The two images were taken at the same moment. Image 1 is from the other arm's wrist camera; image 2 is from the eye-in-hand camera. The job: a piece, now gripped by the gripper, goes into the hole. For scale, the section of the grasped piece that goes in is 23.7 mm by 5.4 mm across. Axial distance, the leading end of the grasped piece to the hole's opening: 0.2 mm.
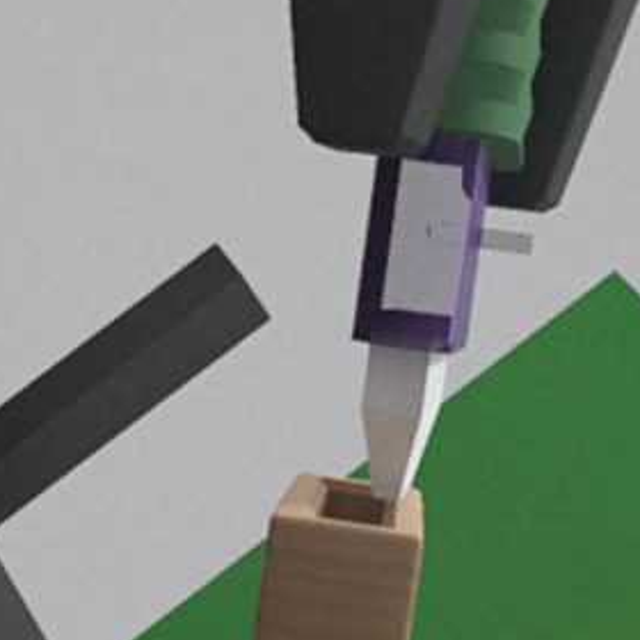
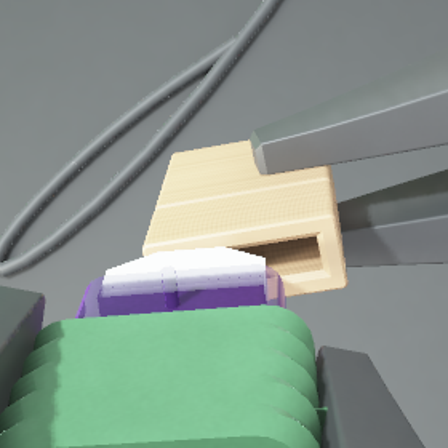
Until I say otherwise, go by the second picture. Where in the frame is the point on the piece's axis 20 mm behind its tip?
(180, 317)
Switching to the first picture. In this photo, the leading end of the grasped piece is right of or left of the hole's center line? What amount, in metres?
0.003 m right
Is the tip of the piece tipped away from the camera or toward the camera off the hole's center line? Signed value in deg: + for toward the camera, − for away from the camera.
0
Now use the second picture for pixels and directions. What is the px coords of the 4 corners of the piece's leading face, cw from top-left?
(158, 252), (223, 246), (225, 260), (160, 265)
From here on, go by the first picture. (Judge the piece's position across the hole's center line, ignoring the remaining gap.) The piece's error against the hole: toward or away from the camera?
Away
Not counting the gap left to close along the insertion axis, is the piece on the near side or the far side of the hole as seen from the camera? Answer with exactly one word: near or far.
far
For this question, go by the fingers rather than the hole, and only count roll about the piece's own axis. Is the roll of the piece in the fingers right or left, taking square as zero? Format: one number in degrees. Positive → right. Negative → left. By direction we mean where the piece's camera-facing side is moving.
16
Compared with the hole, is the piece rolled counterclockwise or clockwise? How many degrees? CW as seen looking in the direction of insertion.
5 degrees clockwise
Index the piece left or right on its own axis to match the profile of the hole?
right
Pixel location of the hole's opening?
(353, 500)
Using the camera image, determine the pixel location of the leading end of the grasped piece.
(391, 492)
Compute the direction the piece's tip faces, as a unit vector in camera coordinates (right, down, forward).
[-0.14, 0.99, 0.05]
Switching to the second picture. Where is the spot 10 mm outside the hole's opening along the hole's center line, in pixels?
(242, 296)
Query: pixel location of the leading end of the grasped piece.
(191, 256)
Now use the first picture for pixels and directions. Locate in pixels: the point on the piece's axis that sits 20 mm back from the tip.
(420, 285)
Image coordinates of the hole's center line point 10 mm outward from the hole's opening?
(369, 391)
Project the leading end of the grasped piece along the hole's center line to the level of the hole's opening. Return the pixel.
(391, 494)
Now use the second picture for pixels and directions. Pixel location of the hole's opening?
(244, 267)
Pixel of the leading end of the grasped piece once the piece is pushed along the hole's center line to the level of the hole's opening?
(191, 255)
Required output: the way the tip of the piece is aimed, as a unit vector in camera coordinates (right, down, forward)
[0.07, -0.24, 0.97]
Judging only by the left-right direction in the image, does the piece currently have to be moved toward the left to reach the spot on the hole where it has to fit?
No
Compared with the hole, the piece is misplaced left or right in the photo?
Left
